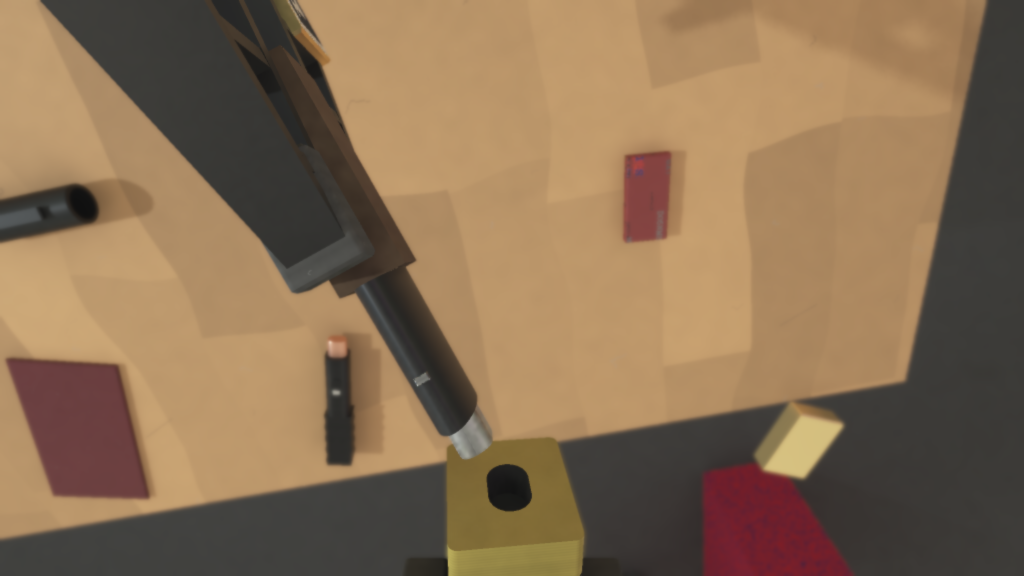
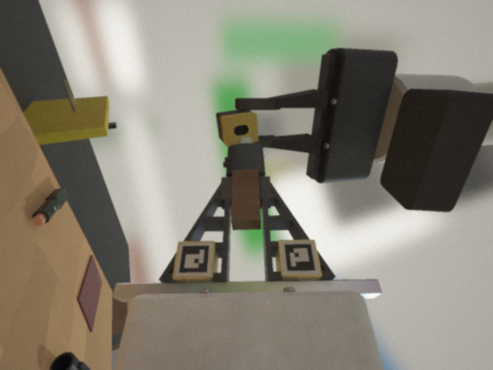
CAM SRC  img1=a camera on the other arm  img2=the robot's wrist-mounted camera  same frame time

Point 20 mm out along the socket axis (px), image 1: x=509, y=378

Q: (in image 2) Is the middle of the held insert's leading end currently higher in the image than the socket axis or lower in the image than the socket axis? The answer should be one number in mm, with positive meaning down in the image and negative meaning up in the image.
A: 5

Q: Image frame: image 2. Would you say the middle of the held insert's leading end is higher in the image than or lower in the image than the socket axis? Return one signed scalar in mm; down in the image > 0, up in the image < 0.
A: 5

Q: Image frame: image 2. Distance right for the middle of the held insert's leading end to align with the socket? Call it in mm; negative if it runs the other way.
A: 0

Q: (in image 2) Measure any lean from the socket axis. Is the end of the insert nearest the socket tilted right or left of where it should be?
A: right

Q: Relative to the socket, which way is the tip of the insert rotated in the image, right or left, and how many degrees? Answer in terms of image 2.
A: Right, 14.9 degrees
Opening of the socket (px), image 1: x=508, y=486
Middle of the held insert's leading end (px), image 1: x=477, y=444

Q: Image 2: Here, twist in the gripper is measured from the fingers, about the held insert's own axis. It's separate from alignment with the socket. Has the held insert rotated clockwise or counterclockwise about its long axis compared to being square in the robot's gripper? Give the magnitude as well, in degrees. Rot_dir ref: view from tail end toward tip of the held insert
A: Counterclockwise, 1.7°
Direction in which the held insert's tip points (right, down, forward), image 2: [-0.01, -0.81, 0.59]
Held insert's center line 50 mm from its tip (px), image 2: x=246, y=205
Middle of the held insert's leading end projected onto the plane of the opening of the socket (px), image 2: x=241, y=137
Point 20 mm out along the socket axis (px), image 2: x=250, y=137
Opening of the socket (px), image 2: x=241, y=130
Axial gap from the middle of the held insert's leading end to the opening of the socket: 8 mm

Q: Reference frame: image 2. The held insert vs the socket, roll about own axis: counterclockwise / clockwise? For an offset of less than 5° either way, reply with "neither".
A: neither
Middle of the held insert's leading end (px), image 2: x=245, y=140
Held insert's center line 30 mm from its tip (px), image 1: x=379, y=274

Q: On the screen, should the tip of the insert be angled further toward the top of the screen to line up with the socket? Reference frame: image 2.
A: No

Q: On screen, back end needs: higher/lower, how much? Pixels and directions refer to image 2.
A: Higher, 28.7°
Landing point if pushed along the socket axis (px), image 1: x=478, y=487
